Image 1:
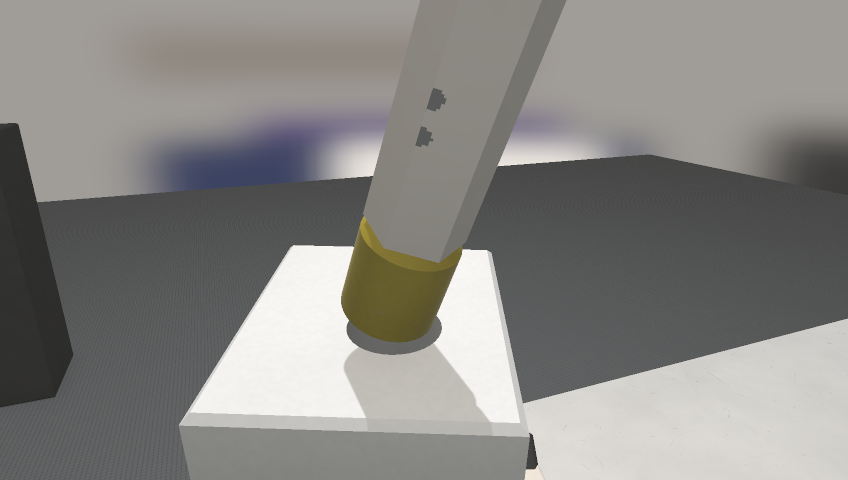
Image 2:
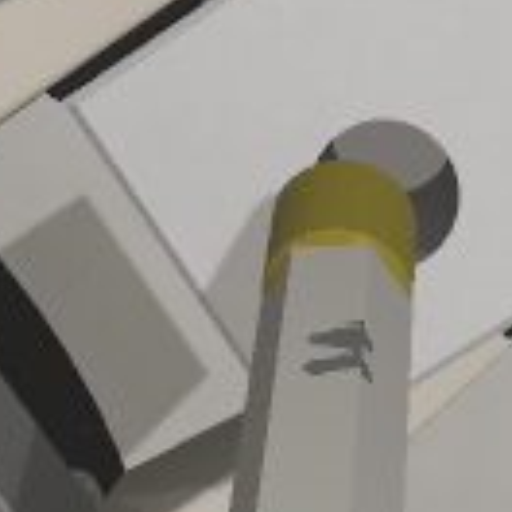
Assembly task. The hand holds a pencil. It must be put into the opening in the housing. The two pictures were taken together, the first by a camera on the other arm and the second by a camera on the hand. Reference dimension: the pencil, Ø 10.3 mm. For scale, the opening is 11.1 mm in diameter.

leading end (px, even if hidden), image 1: (386, 312)
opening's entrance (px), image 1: (394, 326)
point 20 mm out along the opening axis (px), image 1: (392, 157)
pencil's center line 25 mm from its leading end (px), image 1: (459, 97)
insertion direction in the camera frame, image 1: [-0.02, 0.92, 0.40]
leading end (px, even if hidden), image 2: (344, 218)
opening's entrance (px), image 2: (383, 196)
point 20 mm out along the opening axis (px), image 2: (377, 248)
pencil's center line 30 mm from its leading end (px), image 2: (320, 468)
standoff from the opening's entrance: 4 mm
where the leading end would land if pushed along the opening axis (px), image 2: (346, 210)
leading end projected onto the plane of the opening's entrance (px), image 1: (386, 340)
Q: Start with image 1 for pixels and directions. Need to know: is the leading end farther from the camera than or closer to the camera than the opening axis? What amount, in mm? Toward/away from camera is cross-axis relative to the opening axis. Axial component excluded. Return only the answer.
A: closer, 3 mm
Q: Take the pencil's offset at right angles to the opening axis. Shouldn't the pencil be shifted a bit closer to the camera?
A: No
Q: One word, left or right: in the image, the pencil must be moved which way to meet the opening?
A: right
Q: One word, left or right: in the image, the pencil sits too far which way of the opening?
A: left
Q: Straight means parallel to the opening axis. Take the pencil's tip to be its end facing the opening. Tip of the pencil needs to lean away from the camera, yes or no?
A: No
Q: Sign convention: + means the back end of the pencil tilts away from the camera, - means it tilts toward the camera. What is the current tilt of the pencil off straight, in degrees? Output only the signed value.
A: -13
